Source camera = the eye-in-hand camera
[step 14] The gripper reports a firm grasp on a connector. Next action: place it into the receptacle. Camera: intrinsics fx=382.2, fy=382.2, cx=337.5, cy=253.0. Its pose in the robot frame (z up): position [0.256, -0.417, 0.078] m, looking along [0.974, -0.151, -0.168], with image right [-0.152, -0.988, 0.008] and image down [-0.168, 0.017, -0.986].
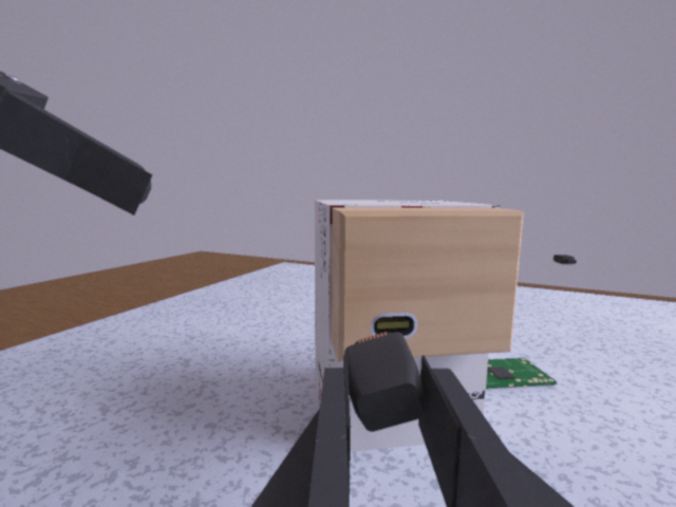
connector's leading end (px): (375, 345)
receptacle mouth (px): (394, 326)
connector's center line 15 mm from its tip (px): (382, 377)
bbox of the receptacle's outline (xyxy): [373, 315, 414, 337]
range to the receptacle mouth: 9.9 cm
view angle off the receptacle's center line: 27 degrees
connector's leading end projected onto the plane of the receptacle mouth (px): (367, 332)
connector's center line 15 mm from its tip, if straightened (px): (394, 376)

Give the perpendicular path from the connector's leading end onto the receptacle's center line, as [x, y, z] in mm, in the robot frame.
[0.0, -6.9, 1.3]

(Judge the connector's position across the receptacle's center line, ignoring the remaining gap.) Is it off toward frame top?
No

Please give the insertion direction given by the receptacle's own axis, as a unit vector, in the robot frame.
[1.00, 0.00, 0.00]

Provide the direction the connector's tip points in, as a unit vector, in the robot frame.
[0.99, -0.15, 0.00]

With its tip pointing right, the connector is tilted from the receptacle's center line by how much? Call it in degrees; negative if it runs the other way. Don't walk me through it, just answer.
9

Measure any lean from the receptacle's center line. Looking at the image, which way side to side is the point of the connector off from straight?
Right

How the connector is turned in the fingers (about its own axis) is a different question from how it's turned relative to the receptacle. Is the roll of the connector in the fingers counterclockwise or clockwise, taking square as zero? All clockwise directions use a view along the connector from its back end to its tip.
counterclockwise

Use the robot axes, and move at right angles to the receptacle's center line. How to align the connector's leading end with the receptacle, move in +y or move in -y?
-y

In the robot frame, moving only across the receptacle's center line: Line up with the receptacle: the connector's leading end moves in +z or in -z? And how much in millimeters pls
1.3 mm +z

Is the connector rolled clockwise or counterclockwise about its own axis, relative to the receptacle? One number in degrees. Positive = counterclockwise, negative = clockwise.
17
